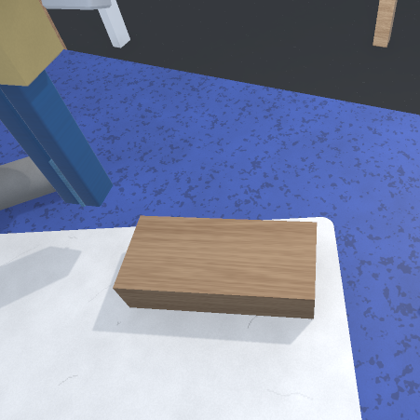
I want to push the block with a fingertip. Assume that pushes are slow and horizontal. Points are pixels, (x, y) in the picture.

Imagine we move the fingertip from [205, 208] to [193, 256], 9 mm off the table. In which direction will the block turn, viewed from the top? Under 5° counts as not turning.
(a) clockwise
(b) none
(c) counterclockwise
c
